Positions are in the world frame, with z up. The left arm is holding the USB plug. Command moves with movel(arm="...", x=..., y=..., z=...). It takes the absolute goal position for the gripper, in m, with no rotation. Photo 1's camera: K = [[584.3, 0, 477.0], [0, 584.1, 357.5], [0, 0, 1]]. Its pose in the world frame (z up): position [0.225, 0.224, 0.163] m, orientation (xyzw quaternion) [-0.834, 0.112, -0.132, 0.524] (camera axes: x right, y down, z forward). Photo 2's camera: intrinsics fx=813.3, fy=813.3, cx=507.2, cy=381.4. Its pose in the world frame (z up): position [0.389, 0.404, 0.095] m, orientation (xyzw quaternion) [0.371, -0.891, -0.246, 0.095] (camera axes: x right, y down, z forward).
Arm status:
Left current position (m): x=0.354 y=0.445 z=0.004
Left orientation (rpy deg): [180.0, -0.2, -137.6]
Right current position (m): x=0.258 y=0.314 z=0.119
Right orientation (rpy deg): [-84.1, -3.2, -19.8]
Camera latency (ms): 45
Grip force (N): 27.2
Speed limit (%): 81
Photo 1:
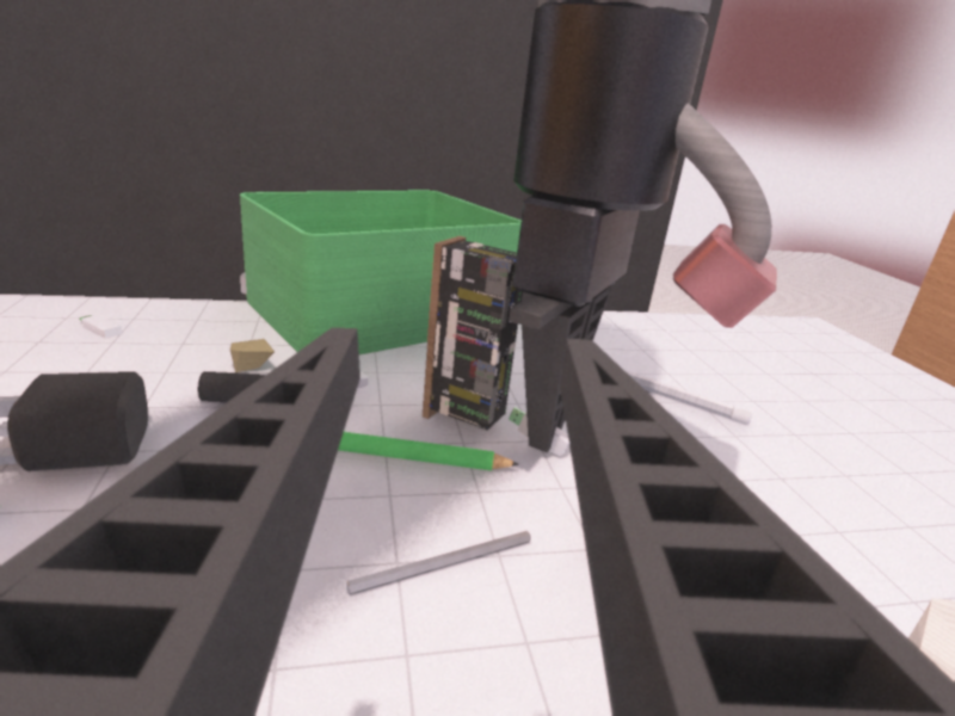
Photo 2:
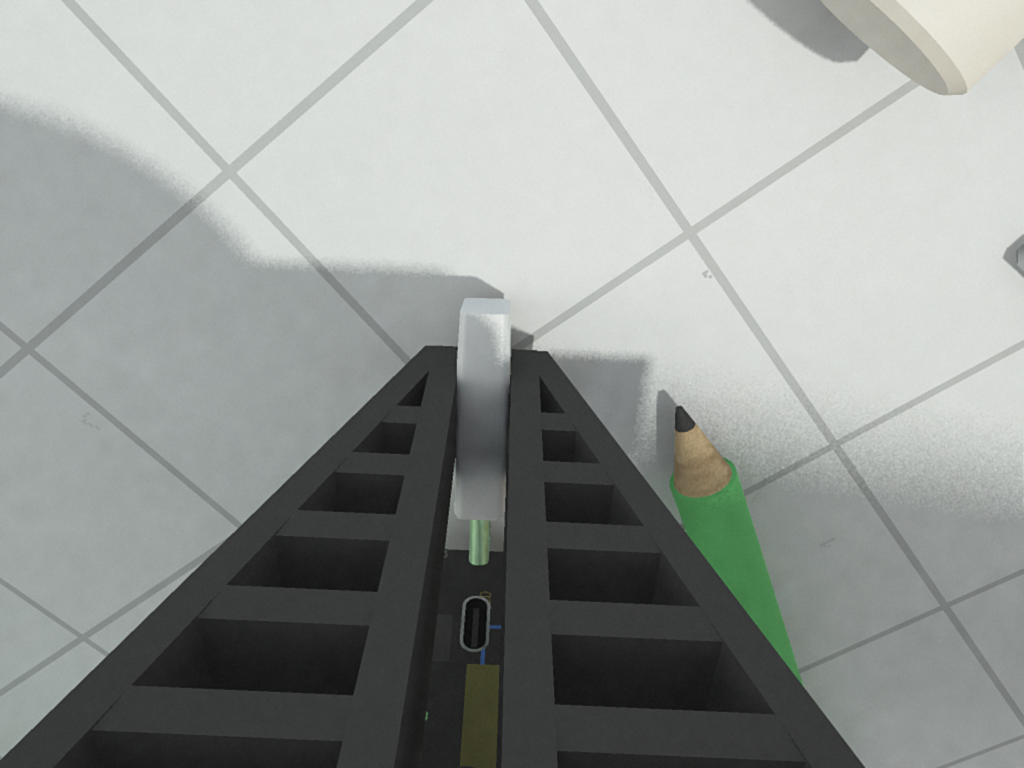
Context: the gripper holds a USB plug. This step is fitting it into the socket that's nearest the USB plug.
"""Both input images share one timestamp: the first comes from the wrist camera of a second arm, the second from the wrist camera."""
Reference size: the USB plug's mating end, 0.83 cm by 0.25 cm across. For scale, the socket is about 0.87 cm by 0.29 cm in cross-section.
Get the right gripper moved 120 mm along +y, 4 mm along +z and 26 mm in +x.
movel(arm="right", x=0.284, y=0.434, z=0.123)
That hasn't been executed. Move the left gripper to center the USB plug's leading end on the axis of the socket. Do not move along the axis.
movel(arm="left", x=0.354, y=0.445, z=0.009)
